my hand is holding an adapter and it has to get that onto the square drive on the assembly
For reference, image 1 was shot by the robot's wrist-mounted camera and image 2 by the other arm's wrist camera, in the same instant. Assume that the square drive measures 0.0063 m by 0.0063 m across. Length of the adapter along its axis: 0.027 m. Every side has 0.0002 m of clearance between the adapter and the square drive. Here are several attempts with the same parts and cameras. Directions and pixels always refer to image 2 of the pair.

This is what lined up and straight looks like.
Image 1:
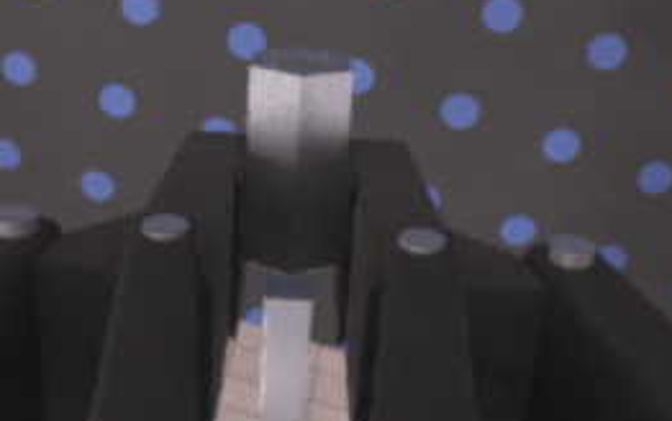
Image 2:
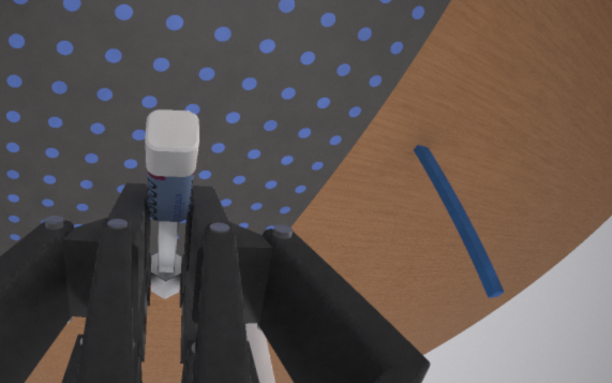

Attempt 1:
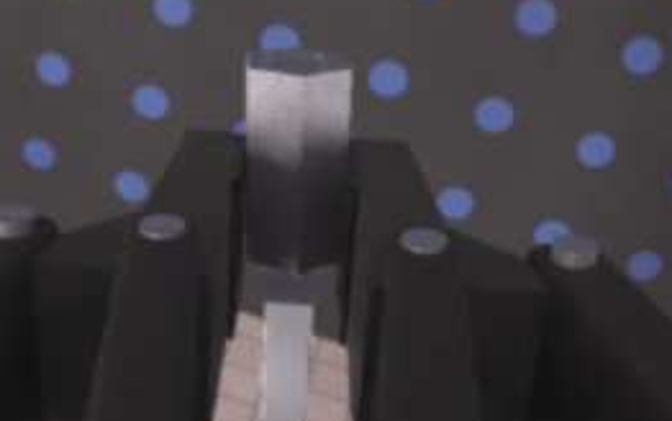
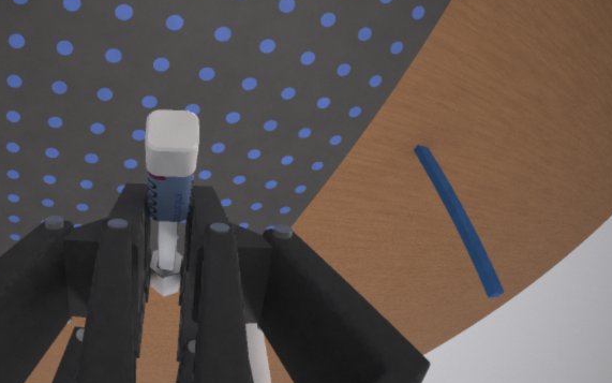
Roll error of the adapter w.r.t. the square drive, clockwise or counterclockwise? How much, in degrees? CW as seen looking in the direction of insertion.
Counterclockwise, 8 degrees

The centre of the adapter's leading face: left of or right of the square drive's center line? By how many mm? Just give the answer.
Left, 0.1 mm

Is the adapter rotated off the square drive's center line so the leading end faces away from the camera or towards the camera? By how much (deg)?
0 degrees

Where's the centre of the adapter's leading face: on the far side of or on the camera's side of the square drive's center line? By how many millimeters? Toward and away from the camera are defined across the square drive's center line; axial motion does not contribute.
Far side, 1.2 mm

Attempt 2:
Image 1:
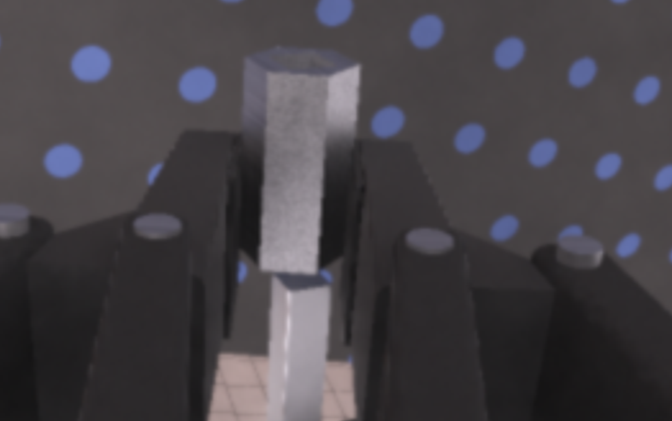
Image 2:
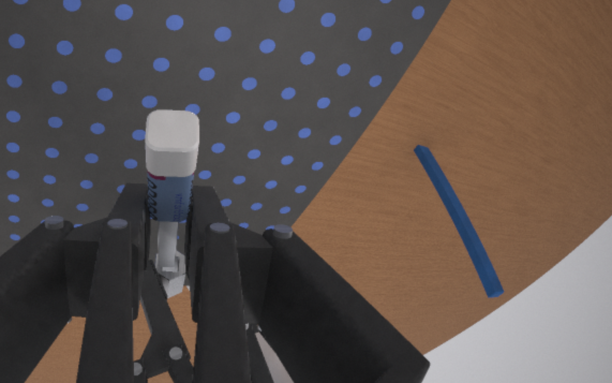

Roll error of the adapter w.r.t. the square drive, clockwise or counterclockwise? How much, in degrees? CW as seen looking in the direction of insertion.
Counterclockwise, 3 degrees

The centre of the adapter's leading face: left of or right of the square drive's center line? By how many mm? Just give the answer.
Right, 1.8 mm

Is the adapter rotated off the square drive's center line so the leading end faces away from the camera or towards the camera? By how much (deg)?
0 degrees

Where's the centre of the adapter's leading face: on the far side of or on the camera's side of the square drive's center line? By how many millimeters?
0.0 mm

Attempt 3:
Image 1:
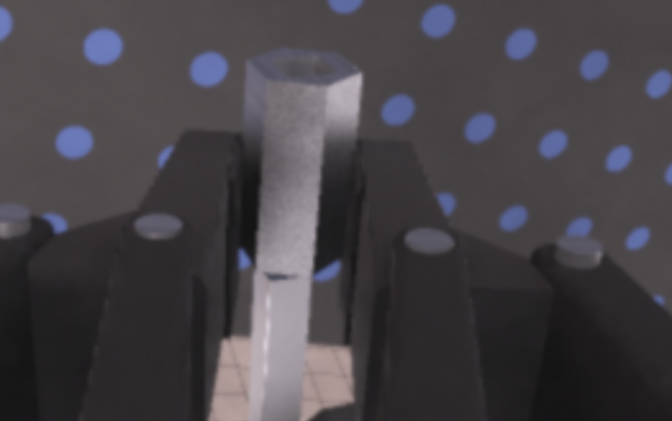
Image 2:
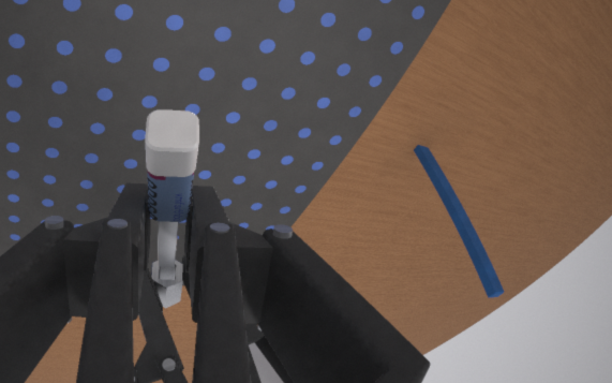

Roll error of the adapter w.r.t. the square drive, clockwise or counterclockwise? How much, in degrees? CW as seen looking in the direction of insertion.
Counterclockwise, 1 degree

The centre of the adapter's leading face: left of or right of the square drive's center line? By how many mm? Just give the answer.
Right, 0.6 mm

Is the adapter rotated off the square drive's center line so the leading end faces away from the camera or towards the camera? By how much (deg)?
Away, 3 degrees

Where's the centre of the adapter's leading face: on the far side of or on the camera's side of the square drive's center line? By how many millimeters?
Camera's side, 3.5 mm

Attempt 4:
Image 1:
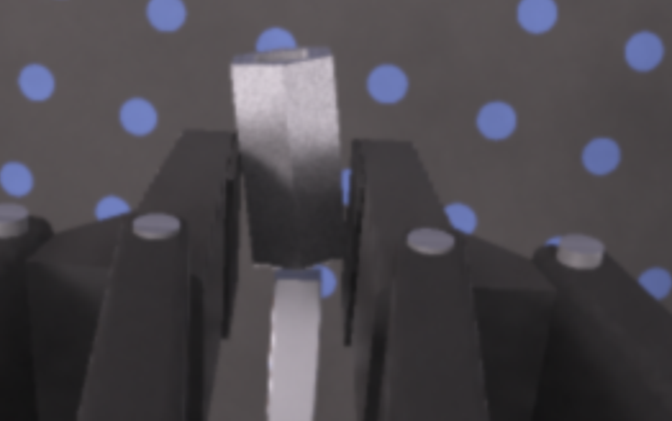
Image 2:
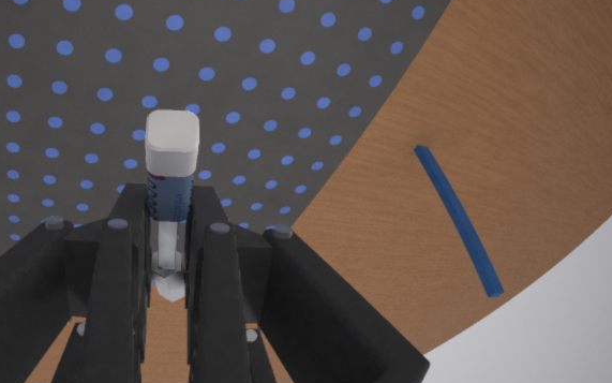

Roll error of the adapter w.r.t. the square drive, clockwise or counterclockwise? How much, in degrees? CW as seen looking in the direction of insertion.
Counterclockwise, 2 degrees

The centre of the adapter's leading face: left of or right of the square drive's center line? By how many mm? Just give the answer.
0.0 mm

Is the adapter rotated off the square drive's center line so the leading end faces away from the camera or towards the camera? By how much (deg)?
Away, 5 degrees

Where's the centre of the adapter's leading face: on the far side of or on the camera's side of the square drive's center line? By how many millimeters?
Far side, 0.1 mm
